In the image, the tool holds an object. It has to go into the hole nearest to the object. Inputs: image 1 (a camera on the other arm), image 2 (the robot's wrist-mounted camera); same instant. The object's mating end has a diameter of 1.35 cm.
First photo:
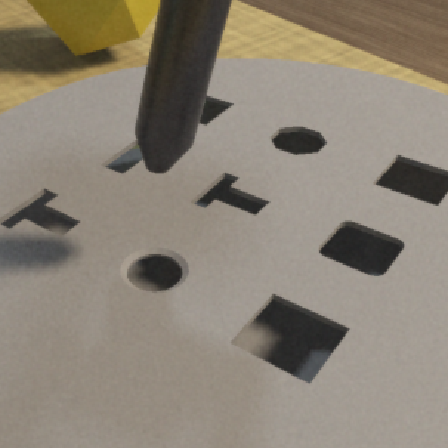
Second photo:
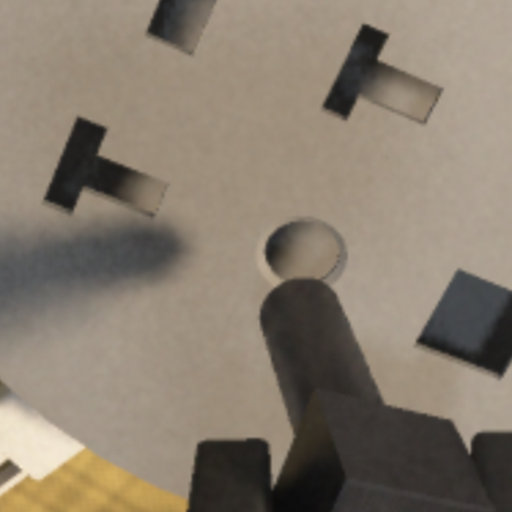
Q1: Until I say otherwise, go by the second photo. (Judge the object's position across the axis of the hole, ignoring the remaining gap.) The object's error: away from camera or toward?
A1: Toward the camera.

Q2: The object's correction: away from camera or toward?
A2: Away from the camera.

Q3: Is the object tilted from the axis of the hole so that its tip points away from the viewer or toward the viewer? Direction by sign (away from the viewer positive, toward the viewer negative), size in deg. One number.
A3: 6

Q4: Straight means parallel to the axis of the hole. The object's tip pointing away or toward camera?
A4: away

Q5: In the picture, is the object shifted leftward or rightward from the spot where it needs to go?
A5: It's shifted leftward.
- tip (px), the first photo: [156, 167]
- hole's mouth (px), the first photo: [154, 269]
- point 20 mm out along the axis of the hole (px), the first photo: [153, 203]
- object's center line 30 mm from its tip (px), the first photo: [187, 37]
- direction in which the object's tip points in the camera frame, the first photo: [-0.18, 0.73, 0.66]
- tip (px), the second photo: [292, 292]
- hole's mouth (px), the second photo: [301, 255]
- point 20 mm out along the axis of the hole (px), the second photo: [298, 313]
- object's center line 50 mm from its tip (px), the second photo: [353, 457]
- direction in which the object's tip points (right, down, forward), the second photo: [-0.25, -0.37, 0.90]
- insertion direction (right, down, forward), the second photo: [-0.04, -0.46, 0.89]
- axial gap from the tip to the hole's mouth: 24.9 mm
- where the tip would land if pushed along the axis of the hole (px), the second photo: [297, 222]
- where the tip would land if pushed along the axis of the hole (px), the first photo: [157, 250]

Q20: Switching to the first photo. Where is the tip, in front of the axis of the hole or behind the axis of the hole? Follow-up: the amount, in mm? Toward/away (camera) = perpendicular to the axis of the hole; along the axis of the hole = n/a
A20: behind, 7.2 mm

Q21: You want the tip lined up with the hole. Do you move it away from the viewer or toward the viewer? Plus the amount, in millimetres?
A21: toward, 7.2 mm

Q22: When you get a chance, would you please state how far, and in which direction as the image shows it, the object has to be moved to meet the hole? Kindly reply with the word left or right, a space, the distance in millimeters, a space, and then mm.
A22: left 0.9 mm

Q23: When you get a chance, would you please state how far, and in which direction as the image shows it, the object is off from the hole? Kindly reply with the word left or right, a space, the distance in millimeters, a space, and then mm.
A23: right 0.9 mm
